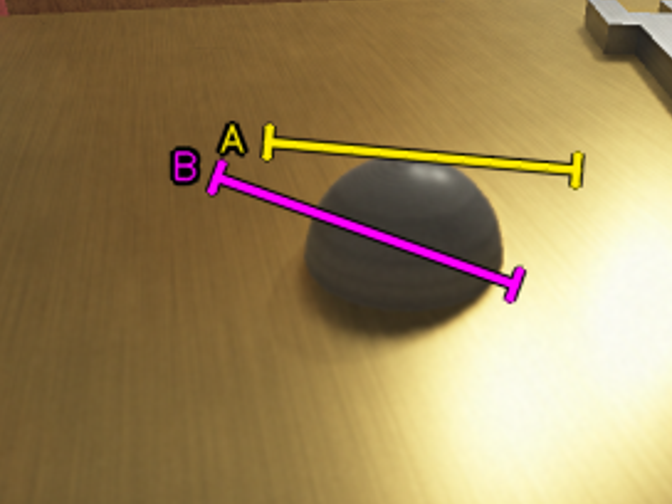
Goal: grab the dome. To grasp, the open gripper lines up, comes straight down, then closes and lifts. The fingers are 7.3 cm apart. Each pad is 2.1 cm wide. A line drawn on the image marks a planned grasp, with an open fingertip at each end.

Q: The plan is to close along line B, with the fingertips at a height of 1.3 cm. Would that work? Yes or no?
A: No
